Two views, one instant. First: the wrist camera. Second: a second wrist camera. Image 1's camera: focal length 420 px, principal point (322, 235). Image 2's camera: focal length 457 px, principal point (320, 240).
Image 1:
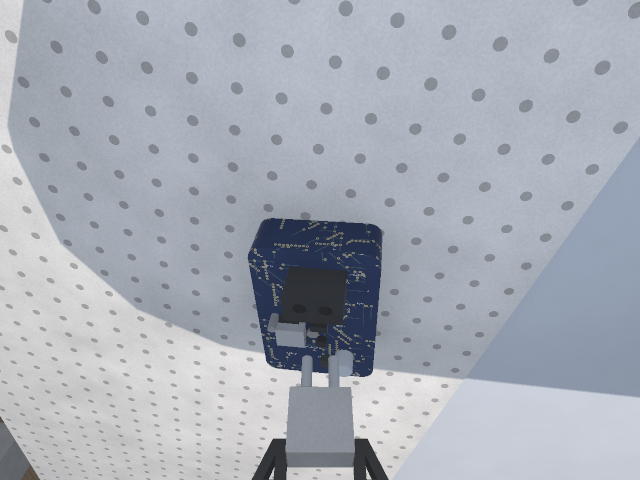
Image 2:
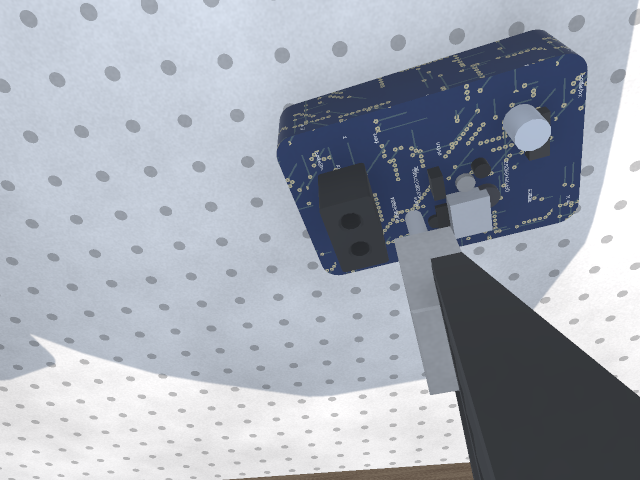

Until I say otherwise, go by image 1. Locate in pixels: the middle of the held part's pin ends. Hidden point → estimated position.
(320, 358)
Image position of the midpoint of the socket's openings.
(312, 311)
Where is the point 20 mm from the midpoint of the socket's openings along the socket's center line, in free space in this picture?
(300, 368)
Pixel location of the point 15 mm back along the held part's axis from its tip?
(320, 404)
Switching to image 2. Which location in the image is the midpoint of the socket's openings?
(355, 236)
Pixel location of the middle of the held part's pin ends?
(416, 235)
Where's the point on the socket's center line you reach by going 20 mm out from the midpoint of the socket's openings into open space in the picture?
(365, 307)
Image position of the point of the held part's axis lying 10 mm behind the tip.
(426, 265)
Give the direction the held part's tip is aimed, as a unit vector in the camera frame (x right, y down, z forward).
[0.01, -0.54, 0.84]
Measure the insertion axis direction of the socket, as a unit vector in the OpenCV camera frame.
[-0.03, -0.64, 0.77]
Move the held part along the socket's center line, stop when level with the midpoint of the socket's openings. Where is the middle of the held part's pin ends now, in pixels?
(409, 210)
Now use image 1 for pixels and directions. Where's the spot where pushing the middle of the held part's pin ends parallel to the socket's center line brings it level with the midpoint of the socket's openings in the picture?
(323, 337)
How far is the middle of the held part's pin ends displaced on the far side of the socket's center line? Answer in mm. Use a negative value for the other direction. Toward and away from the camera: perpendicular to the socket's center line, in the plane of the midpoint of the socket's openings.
11.6
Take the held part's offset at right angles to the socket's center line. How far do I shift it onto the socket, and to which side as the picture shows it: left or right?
5.0 mm to the left
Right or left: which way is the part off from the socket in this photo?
It's off to the right.
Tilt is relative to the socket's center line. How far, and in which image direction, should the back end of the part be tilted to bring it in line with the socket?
7° to the left
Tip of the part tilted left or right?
Left
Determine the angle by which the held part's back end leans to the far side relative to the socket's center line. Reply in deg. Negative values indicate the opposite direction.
-1
